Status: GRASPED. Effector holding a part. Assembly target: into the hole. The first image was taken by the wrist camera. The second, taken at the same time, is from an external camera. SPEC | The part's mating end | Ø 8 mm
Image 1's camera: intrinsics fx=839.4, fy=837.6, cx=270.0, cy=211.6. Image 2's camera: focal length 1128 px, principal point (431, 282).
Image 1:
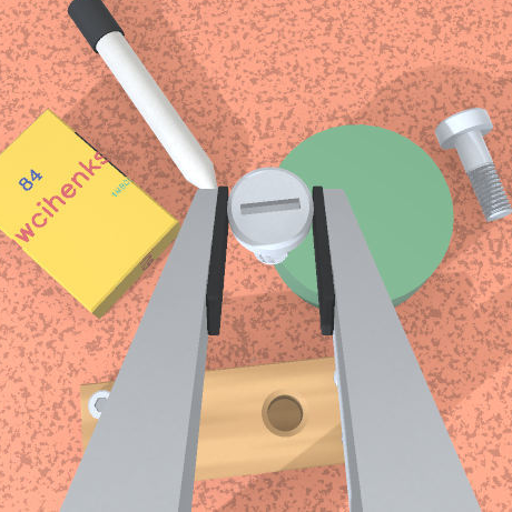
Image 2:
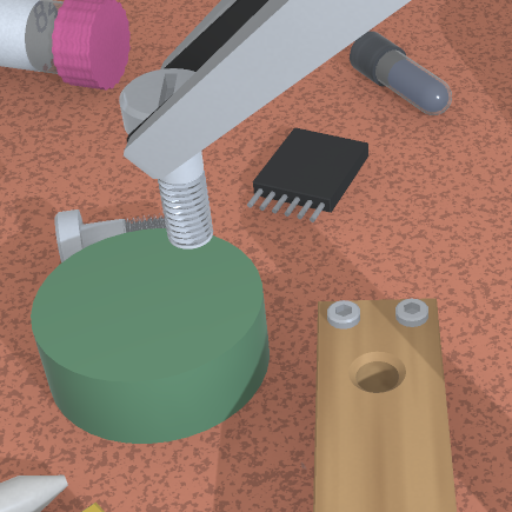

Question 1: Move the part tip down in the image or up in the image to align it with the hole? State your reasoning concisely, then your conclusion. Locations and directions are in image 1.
Tip at (271, 246), hole at (285, 412)
Gap along the axis ≈ 35.4 mm
Pushed straight in, it lands at (271, 281)
Its miss has a component of 131.4 px up in the image
Scale that way ≈ 4.12 px/mm
Offset = 131.4 / 4.12 = 31.9 mm
Answer: down
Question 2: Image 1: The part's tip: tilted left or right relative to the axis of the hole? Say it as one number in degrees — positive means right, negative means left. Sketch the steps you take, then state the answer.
Tip at (271, 246)
20 mm back along its center line: (270, 221)
If it were straight, that would be at (270, 221)
The difference has a component of 0.3 px left
At about 5.4 px/mm, that's 0.3 / 5.4 = 0.1 mm
Its tail end leans asin(0.1 / 20) = 0° that way
Answer: 0
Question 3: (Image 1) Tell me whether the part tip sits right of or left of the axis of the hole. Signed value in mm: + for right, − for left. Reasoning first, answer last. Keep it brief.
Tip at (271, 246), hole at (285, 412)
Gap along the axis ≈ 35.4 mm
Pushed straight in, it lands at (271, 281)
Its miss has a component of 13.7 px left
Scale that way ≈ 4.11 px/mm
Offset = 13.7 / 4.11 = 3.3 mm
Answer: -3.3
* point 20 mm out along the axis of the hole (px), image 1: (286, 407)
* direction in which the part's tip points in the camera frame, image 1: [0.00, 0.28, 0.96]
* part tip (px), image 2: (190, 235)
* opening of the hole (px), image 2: (377, 371)
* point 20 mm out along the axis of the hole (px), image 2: (375, 296)
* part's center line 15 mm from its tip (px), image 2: (179, 165)
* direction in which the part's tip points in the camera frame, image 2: [-0.02, 0.75, 0.66]
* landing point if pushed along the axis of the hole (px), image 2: (213, 376)
